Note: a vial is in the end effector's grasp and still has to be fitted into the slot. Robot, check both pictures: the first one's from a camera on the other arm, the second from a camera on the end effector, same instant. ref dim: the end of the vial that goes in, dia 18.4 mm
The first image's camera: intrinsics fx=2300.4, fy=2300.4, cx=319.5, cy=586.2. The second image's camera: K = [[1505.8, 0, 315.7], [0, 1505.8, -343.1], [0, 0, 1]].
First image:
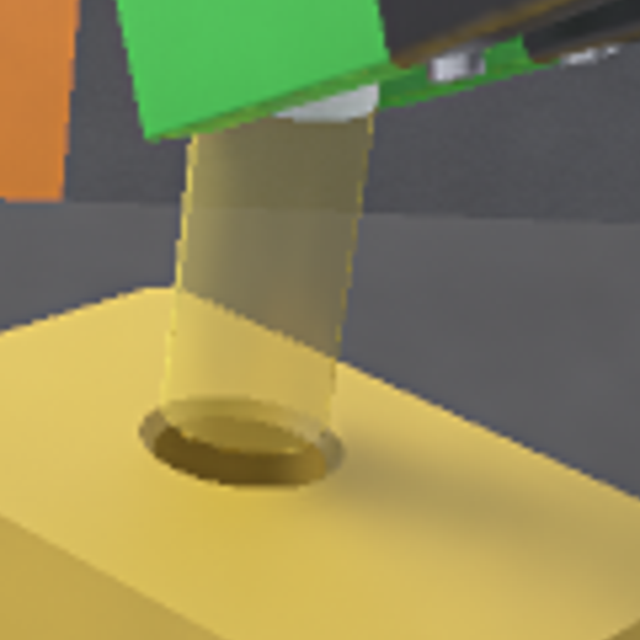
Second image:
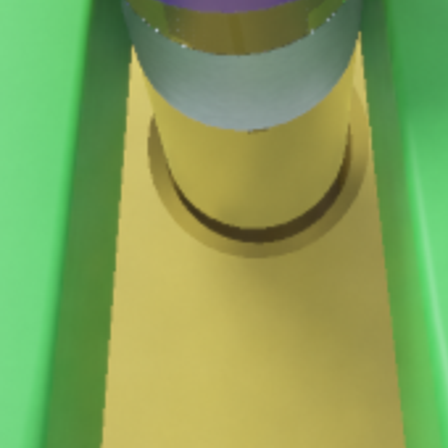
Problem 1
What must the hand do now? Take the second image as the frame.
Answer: It's lined up and straight, so push it straight in.
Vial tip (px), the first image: [243, 421]
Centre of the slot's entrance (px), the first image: [242, 441]
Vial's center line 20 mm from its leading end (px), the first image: [266, 251]
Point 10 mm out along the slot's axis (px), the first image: [253, 358]
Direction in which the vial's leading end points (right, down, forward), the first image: [-0.14, 0.86, 0.49]
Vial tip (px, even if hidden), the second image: [255, 135]
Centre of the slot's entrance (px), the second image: [258, 140]
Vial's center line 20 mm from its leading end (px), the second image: [250, 78]
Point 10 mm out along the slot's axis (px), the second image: [256, 114]
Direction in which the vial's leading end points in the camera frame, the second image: [-0.01, 0.53, 0.85]
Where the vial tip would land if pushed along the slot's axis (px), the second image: [256, 142]
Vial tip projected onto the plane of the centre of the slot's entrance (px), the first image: [240, 441]
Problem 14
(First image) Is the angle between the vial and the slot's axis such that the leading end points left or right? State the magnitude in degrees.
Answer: 0.0°
